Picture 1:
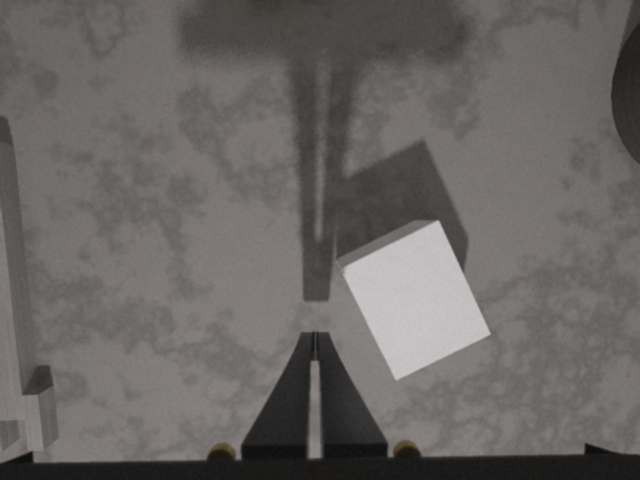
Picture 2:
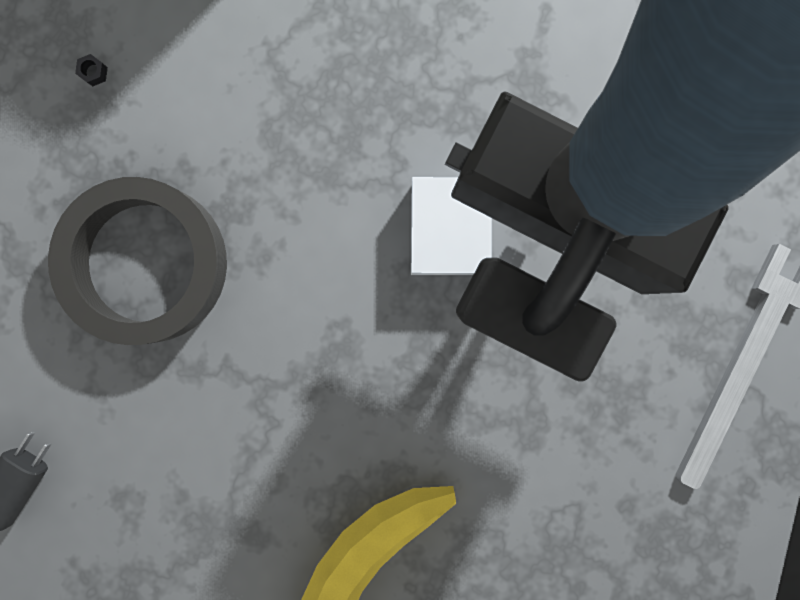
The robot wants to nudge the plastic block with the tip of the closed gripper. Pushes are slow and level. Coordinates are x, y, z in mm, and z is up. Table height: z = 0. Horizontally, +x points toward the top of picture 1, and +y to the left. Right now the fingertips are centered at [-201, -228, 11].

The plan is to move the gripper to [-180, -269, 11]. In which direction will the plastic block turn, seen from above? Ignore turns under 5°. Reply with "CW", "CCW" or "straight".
straight

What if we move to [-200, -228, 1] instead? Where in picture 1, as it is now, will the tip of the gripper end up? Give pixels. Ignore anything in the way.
[315, 324]
